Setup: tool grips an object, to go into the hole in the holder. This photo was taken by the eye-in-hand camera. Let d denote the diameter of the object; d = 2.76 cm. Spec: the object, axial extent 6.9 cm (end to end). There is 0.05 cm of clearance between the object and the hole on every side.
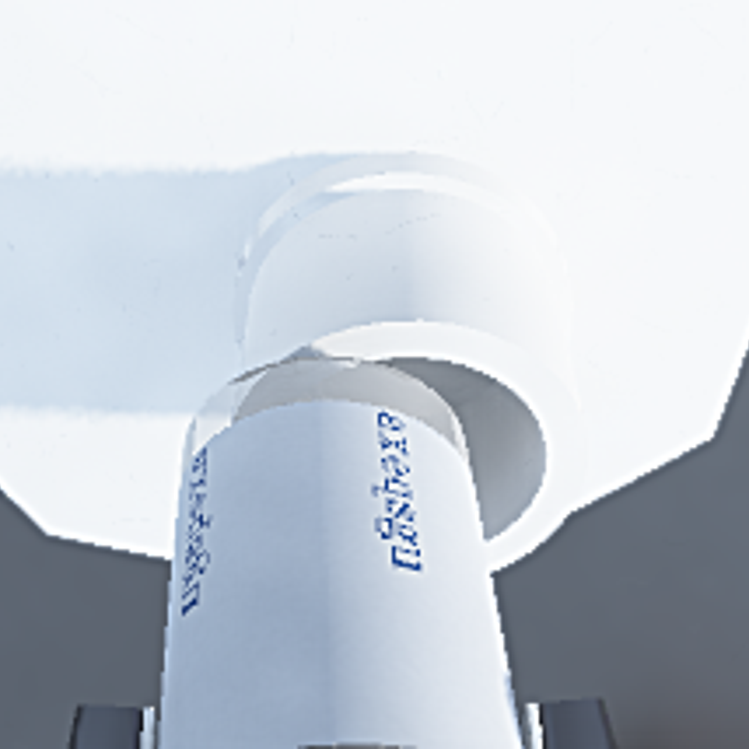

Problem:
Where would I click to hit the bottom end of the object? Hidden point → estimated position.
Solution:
[323, 450]
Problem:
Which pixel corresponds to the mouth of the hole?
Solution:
[408, 466]
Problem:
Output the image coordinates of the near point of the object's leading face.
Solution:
[322, 359]
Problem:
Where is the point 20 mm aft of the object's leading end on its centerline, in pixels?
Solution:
[331, 598]
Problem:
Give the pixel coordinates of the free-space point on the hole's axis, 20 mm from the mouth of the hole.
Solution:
[413, 601]
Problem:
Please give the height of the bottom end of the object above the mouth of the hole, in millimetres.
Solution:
4.0
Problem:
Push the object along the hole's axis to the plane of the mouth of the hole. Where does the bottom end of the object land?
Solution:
[325, 425]
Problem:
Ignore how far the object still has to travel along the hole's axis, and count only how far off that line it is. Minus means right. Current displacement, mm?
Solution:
8.5 mm
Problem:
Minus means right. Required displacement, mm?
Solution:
-8.5 mm
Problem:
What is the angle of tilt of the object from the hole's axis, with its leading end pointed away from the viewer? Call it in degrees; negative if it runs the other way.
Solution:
-3
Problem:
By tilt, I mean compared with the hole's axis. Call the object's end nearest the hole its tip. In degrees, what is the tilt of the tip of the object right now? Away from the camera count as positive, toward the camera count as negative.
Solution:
-3°
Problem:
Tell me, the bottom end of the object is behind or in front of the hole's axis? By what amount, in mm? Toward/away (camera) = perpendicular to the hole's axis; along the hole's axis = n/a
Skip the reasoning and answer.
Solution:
5.4 mm in front
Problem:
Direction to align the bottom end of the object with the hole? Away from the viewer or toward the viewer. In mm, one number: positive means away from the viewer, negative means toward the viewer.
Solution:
5.4
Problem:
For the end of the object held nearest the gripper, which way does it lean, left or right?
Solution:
right
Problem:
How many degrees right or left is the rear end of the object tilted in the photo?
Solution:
3° right.
